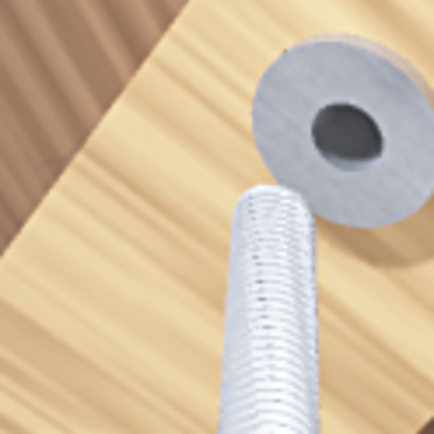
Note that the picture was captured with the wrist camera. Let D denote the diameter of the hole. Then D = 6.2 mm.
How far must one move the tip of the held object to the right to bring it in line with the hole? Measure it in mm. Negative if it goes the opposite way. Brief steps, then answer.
Tip at [274, 219], hole at [347, 138]
Gap along the axis ≈ 19.6 mm
Pushed straight in, it lands at [346, 136]
Its miss has a component of 0.4 px to the left
Scale that way ≈ 11.31 px/mm
Offset = 0.4 / 11.31 = 0.0 mm
Answer: 0.0
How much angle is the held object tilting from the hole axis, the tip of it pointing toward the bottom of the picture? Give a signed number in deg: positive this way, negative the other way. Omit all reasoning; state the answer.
-5
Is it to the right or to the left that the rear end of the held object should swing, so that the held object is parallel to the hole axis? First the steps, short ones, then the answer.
Tip at [274, 219]
20 mm back along its center line: [271, 349]
If it were straight, that would be at [175, 333]
The difference has a component of 84.7 px to the right
At about 15.12 px/mm, that's 84.7 / 15.12 = 5.6 mm
Its rear end leans asin(5.6 / 20) = 16° that way, so its tip points to the left
Answer: Left
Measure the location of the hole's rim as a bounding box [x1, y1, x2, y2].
[311, 103, 383, 172]
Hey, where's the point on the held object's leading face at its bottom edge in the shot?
[283, 253]
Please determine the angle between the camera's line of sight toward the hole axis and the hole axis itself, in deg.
26°
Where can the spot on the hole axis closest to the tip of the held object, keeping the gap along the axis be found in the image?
[275, 221]
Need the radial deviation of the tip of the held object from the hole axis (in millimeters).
0.2 mm
